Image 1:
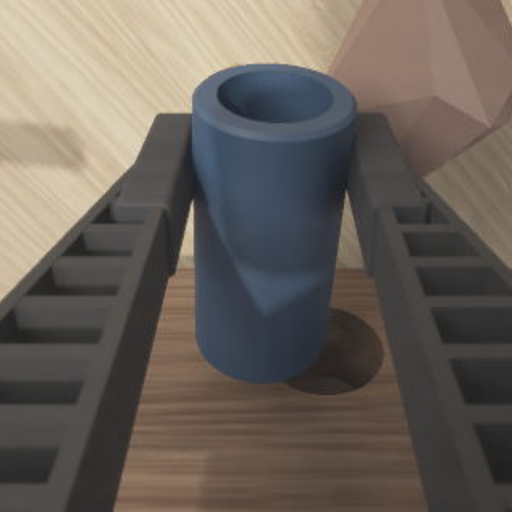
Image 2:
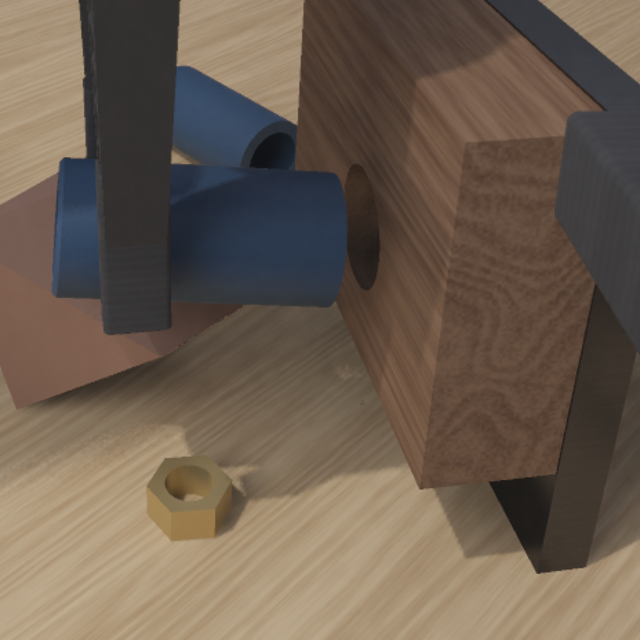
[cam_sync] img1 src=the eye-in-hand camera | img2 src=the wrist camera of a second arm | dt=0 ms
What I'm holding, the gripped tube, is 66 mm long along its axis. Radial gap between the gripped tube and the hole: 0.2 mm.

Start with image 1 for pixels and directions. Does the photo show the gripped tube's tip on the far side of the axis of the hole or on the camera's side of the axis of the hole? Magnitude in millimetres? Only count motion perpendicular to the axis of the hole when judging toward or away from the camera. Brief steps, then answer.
Image 1: tip at (260, 328), hole at (322, 346)
Image 2: tip at (328, 239), hole at (360, 226)
Let g be the gap along the axis, d the offset away from image 1's camera, and s the offset to the right in image 1
s ≈ -16.2 mm
In image 1 it looks 3.3 mm out along the axis: 0.73 g + 0.68 d + 0.04 s = 3.3
In image 2 it looks 2.5 mm across the axis (down is positive): 0.82 d - 0.58 s = 2.5
Solving: g = 13.2 mm, d = -8.4 mm
=> Camera's side, 8.4 mm
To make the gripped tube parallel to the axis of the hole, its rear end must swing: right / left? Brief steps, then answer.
Tip at (260, 328)
50 mm back along its center line: (270, 161)
If it were straight, that would be at (258, 148)
The difference has a component of 13.4 px right
At about 4.66 px/mm, that's 13.4 / 4.66 = 2.9 mm
Its rear end leans asin(2.9 / 50) = 3° that way, so its tip points left
=> Left
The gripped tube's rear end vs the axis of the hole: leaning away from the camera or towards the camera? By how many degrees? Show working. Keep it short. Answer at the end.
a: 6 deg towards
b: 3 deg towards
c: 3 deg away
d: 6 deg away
If it were straight, the gripped tube would be seen about 48° from end-on
It's seen about 42° from end-on
Its rear end leans 48 - 42 = 6° towards the camera, so its tip points away from the camera
=> a
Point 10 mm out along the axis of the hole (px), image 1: (323, 317)
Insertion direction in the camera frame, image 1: [0.00, 0.91, 0.41]
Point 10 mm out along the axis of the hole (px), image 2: (323, 229)
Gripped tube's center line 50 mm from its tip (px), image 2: (122, 230)
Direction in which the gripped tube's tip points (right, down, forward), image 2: [0.99, 0.06, 0.15]
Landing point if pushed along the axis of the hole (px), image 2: (381, 235)
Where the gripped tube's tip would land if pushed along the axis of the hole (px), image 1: (260, 368)
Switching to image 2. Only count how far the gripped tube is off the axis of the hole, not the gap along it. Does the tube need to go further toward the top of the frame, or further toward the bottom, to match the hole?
Further toward the top
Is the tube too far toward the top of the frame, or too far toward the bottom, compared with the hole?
Too far toward the bottom
